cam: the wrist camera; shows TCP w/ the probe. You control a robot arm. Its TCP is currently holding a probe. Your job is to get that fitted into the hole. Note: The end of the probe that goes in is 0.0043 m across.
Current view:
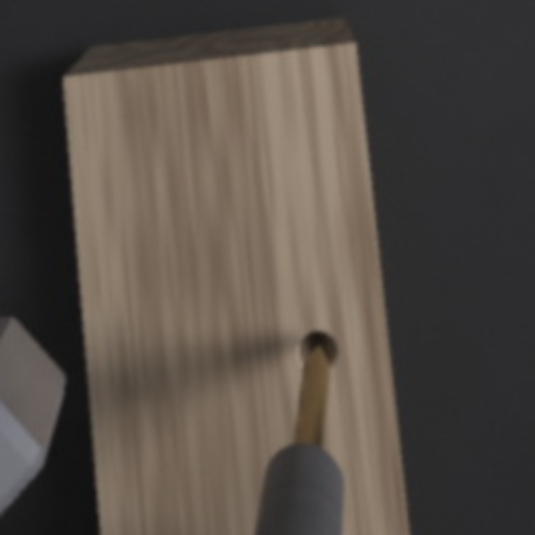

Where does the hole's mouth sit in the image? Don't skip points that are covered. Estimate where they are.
(317, 352)

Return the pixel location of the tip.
(319, 347)

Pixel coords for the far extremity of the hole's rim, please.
(318, 371)

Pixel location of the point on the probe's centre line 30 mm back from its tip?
(304, 477)

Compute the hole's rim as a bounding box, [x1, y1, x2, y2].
[298, 332, 335, 371]

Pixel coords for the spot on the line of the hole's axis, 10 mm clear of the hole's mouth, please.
(320, 389)

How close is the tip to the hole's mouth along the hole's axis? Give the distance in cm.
0.4 cm

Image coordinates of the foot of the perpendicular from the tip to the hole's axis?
(318, 366)

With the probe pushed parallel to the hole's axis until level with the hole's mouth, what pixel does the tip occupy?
(317, 333)

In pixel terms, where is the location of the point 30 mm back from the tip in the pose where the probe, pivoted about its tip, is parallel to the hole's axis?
(330, 481)

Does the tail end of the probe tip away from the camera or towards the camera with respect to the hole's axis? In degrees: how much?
towards, 1°

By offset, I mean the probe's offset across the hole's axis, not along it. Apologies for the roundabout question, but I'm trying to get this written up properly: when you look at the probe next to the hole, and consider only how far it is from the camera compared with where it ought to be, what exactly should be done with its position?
Move it farther from the camera

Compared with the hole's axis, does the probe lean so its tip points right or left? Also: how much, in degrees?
right, 6°

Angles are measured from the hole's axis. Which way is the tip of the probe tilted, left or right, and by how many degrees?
Right, 6 degrees
